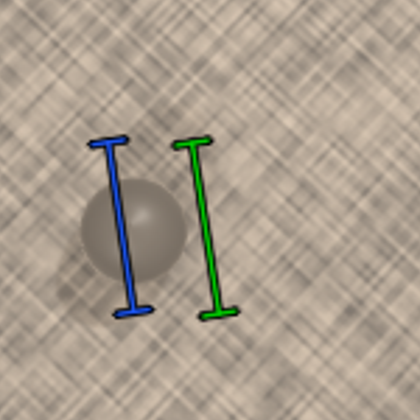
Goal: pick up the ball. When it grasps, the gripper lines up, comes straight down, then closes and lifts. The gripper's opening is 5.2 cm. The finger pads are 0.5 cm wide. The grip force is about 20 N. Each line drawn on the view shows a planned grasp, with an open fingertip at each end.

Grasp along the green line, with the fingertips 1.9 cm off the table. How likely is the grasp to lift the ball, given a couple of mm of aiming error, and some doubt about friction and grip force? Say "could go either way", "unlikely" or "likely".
unlikely
